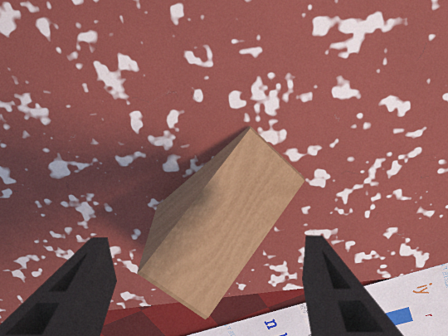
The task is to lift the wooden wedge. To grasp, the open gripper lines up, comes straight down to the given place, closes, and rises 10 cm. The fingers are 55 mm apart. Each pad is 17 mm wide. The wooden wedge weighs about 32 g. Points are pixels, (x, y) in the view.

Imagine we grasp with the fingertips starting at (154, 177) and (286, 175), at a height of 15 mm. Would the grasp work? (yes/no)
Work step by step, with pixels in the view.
Way in: clear.
The fingers overlap it by 11 mm from their tips.
They meet a corner or a slope.
That's too steep for friction to hold.
Answer: no
